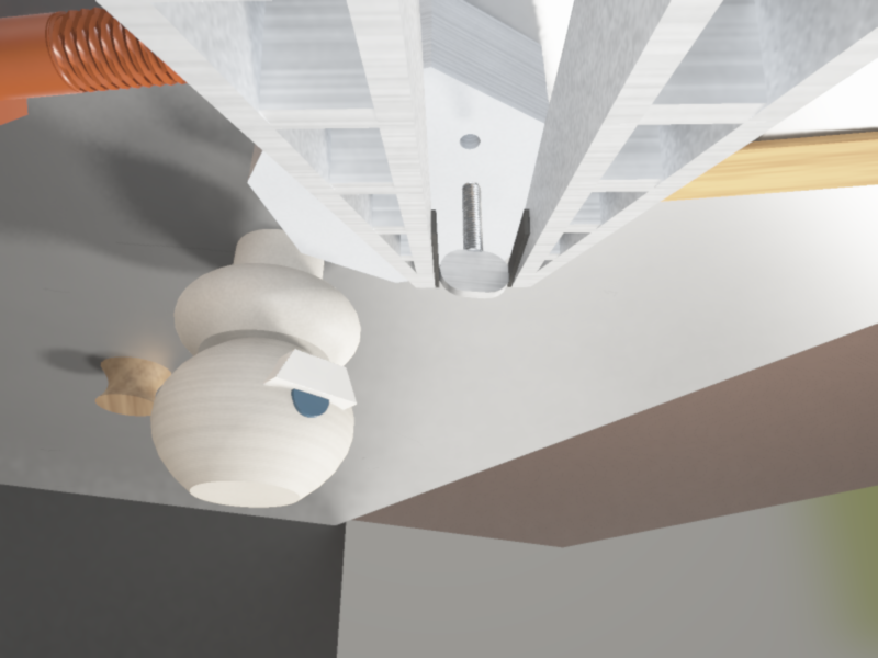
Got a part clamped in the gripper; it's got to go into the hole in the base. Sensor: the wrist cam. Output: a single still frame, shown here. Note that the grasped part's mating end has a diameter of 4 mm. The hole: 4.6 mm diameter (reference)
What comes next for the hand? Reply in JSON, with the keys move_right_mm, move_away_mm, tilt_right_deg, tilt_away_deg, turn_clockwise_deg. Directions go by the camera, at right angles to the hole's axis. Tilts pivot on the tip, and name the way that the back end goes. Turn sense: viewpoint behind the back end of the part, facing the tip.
{"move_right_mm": 0.0, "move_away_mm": 0.1, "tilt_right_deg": 0, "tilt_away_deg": 0, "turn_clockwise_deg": 0}

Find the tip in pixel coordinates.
[471, 187]

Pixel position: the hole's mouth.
[469, 141]

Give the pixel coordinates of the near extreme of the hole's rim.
[469, 133]

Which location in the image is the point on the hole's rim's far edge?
[470, 149]

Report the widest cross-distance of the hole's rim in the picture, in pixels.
21 px

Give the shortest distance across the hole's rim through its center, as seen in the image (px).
16 px

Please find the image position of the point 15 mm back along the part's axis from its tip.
[473, 247]

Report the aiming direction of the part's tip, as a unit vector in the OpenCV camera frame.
[0.00, -0.88, 0.48]

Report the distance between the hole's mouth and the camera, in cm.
14.1 cm

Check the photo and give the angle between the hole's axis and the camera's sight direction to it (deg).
45°

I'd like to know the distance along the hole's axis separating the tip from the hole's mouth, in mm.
13 mm

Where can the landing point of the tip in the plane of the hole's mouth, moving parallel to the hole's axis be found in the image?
[469, 141]
